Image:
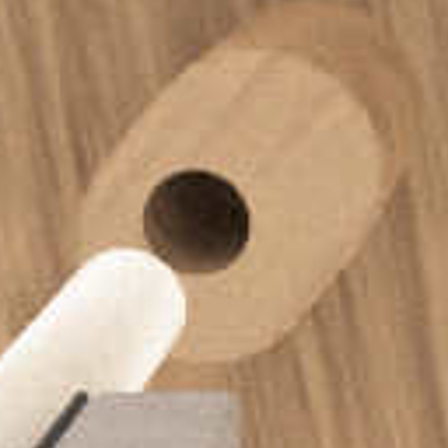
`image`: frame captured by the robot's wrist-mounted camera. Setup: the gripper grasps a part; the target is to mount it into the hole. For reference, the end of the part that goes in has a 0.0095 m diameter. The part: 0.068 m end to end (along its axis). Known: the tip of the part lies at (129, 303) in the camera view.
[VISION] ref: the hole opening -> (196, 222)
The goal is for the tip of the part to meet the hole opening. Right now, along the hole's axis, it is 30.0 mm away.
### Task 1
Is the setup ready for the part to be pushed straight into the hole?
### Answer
Yes. It's lined up and straight, so slide it straight in.

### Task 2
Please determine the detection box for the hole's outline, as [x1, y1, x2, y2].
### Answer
[142, 169, 250, 275]

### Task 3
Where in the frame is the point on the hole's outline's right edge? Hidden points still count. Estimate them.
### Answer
(250, 223)

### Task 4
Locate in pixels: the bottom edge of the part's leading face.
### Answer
(132, 353)

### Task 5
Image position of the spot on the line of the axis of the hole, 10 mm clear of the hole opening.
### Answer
(176, 246)

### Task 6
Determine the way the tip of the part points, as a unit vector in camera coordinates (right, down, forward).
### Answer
[0.00, -0.24, 0.97]

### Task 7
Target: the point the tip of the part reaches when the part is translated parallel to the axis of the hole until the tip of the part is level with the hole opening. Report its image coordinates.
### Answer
(195, 224)
